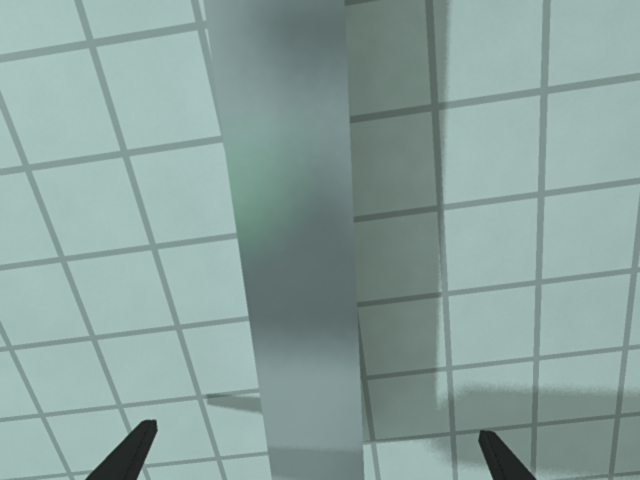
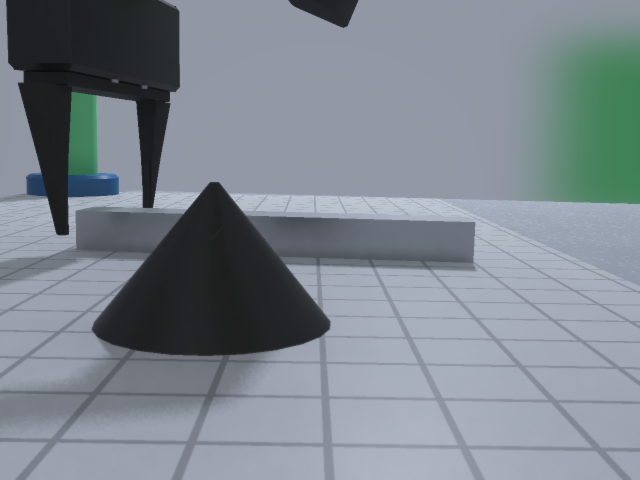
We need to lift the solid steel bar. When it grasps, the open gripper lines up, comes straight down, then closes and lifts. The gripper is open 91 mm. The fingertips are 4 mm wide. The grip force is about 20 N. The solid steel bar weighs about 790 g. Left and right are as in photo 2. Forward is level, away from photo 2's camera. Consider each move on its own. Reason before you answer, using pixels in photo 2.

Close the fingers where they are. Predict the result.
Open fingertips: (64, 234) and (146, 215)
Their height above the table: 12 mm
Way in: clear.
The fingers overlap it by 8 mm from their tips.
Width at the pads: 25 mm
Once gripped, the pads press on it about 5° from head-on.
Weight: about 790 g
Center of mass: (274, 233), 86 mm horizontally from the middle of where it's gripped
That's more twist than the pads can resist.
Answer: It swings in the fingers, since they grip too far from its center of mass.

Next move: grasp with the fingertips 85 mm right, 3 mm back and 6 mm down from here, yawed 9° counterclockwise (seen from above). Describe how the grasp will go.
Open fingertips: (266, 252) and (279, 228)
Their height above the table: 7 mm
Way in: clear.
The fingers overlap it by 13 mm from their tips.
Width at the pads: 25 mm
Once gripped, the pads press on it head-on.
Weight: about 790 g
Center of mass: (274, 233), 1 mm horizontally from the middle of where it's gripped
The pads can hold that.
Answer: It's held firmly, and lifts cleanly.

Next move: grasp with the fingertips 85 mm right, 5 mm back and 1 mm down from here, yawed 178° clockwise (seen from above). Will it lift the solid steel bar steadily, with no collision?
Open fingertips: (253, 242) and (289, 221)
Their height above the table: 11 mm
Way in: clear.
The fingers overlap it by 9 mm from their tips.
Width at the pads: 25 mm
Once gripped, the pads press on it head-on.
Weight: about 790 g
Center of mass: (274, 233), 1 mm horizontally from the middle of where it's gripped
The pads can hold that.
Answer: Yes

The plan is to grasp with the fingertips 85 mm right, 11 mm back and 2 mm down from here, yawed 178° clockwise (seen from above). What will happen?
Open fingertips: (251, 245) and (289, 223)
Their height above the table: 11 mm
Way in: clear.
The fingers overlap it by 9 mm from their tips.
Width at the pads: 25 mm
Once gripped, the pads press on it head-on.
Weight: about 790 g
Center of mass: (274, 233), 1 mm horizontally from the middle of where it's gripped
The pads can hold that.
Answer: It's held firmly, and lifts cleanly.

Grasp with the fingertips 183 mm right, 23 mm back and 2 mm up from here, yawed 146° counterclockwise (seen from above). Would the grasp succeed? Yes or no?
Open fingertips: (417, 240) and (519, 226)
Their height above the table: 14 mm
Way in: clear.
The fingers overlap it by 6 mm from their tips.
They only catch its edge, so the first finger pushes it aside.
Answer: No
